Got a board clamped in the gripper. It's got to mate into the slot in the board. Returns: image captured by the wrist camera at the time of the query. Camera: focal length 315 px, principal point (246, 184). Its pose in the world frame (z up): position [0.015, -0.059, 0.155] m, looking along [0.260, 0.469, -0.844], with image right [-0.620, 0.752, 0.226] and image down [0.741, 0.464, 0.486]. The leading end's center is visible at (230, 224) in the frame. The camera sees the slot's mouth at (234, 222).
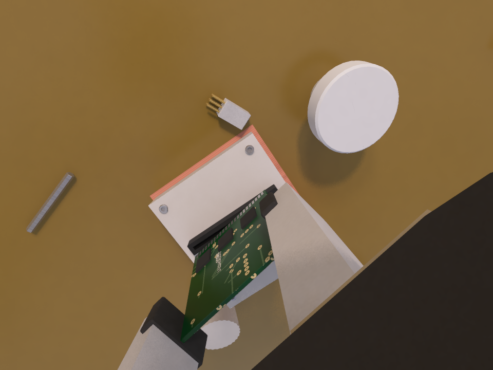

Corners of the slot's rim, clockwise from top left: (192, 247), (274, 193), (276, 196), (195, 250)
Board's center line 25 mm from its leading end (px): (231, 248)
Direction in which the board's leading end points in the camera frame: [-0.07, -0.27, 0.96]
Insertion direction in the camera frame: [-0.03, -0.22, 0.98]
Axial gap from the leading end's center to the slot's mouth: 0 mm
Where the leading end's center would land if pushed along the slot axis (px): (230, 224)
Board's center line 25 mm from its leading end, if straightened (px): (228, 245)

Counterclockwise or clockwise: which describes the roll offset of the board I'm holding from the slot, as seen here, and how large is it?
Counterclockwise, 11°.

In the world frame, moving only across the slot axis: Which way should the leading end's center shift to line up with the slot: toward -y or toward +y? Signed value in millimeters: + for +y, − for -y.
+1

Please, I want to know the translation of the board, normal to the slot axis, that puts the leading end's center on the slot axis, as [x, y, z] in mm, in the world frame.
[-2.0, 0.8, 0.1]

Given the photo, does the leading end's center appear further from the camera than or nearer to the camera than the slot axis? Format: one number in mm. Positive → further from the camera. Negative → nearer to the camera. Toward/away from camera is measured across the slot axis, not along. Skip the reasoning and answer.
+1

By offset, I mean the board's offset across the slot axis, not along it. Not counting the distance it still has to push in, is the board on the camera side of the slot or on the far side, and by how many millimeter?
On the far side, 1 mm.

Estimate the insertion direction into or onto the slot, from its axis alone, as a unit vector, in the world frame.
[0.11, 0.33, -0.94]

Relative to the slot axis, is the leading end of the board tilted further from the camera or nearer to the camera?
Nearer

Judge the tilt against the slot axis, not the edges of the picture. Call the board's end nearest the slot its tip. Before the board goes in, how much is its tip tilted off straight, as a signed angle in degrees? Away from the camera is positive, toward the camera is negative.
-3°

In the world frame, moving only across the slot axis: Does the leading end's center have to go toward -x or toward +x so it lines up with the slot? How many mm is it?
2 mm -x

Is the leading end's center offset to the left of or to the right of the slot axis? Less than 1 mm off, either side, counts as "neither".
Left

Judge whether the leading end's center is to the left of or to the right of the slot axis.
Left
